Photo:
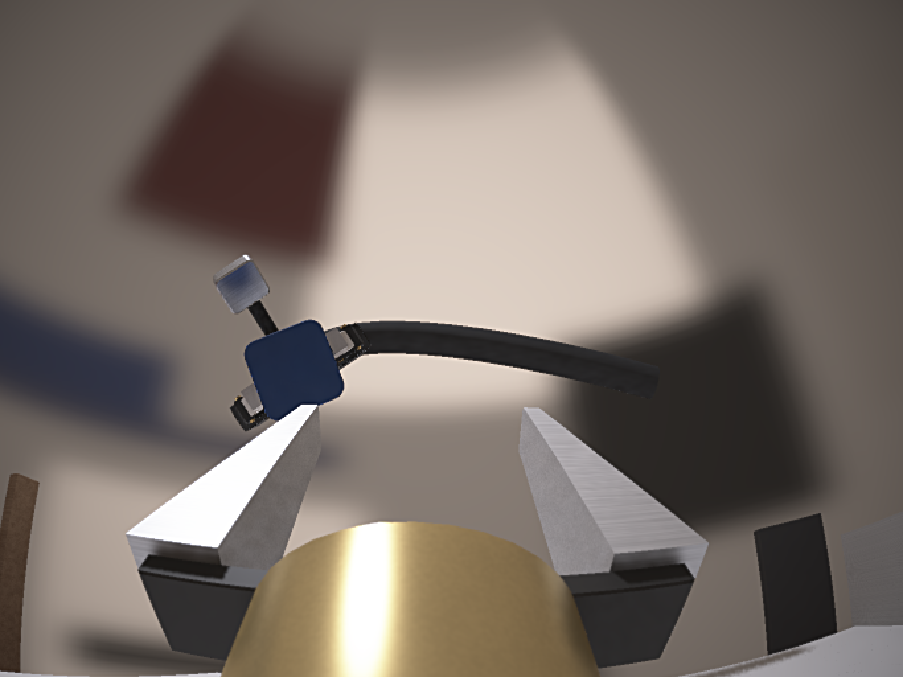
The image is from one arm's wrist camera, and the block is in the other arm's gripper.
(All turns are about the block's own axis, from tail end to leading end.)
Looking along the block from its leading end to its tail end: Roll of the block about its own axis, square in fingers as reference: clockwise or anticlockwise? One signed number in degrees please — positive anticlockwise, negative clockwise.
-12

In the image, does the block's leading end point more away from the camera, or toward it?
Toward

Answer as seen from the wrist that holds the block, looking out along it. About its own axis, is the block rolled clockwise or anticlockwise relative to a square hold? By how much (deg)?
Anticlockwise, 12 deg
